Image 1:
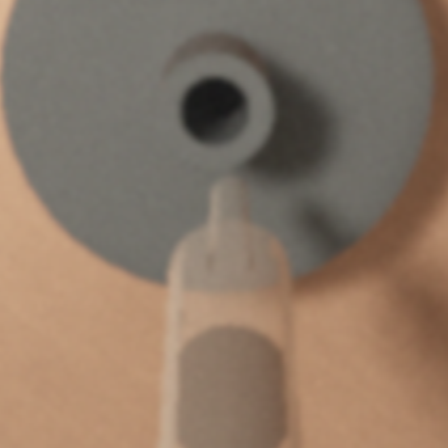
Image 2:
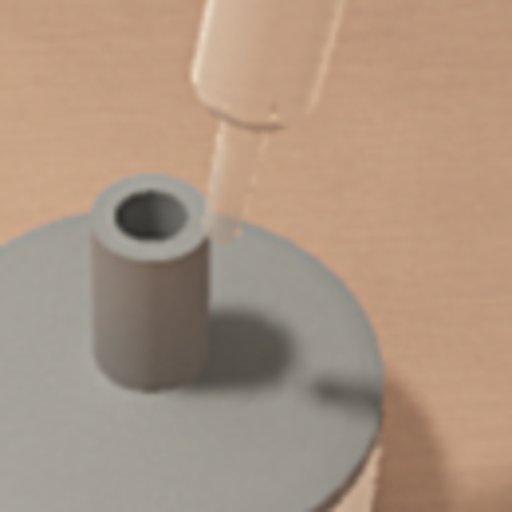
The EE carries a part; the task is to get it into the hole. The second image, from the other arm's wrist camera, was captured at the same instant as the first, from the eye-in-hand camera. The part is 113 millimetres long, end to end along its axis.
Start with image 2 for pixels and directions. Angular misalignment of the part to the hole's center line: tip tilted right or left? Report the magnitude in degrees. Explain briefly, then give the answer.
Tip at [220, 228]
20 mm back along its center line: [255, 85]
If it were straight, that would be at [226, 61]
The difference has a component of 29.5 px right
At about 11.88 px/mm, that's 29.5 / 11.88 = 2.5 mm
Its back end leans asin(2.5 / 20) = 7° that way, so its tip points left
So: left, 7°
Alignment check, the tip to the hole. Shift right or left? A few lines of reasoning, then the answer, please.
Tip at [220, 228], hole at [151, 216]
Gap along the axis ≈ 3.0 mm
Pushed straight in, it lands at [219, 252]
Its miss has a component of 69.5 px right
Scale that way ≈ 10.89 px/mm
Offset = 69.5 / 10.89 = 6.4 mm
So: left
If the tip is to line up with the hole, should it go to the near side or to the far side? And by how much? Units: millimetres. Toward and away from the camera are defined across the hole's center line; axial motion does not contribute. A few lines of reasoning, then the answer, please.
Tip at [220, 228], hole at [151, 216]
Gap along the axis ≈ 3.0 mm
Pushed straight in, it lands at [219, 252]
Its miss has a component of 34.6 px to the near side
Scale that way ≈ 7.79 px/mm
Offset = 34.6 / 7.79 = 4.4 mm
So: far side, 4.4 mm
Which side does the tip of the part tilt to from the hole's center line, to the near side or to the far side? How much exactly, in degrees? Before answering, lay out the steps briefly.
If it were straight, the part would be seen about 45° from end-on
It's seen about 38° from end-on
Its back end leans 45 - 38 = 7° to the near side, so its tip points to the far side
So: far side, 7°
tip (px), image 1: [229, 194]
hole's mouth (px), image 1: [214, 111]
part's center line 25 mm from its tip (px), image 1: [230, 297]
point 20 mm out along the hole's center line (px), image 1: [213, 144]
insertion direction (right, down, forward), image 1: [0.01, -0.19, 0.98]
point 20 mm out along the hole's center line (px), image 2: [151, 51]
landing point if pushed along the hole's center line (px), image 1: [229, 188]
